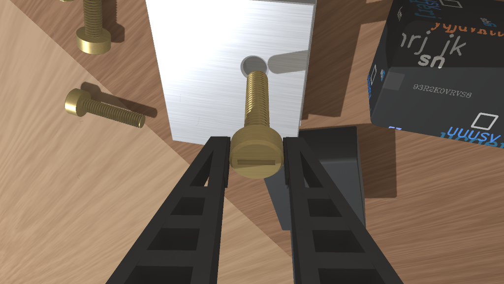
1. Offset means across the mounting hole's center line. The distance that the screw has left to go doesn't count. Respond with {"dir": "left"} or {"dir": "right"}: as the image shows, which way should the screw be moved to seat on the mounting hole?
{"dir": "left"}

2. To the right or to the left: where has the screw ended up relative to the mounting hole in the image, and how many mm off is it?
To the right, 2.4 mm

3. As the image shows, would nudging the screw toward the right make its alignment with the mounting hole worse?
Yes

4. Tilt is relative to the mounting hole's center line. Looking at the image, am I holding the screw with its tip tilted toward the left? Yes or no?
Yes

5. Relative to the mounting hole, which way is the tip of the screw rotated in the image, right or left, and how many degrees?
Left, 10 degrees

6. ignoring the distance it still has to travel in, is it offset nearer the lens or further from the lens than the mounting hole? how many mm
nearer the lens, 1.5 mm

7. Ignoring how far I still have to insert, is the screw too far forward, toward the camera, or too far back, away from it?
It's too far forward.
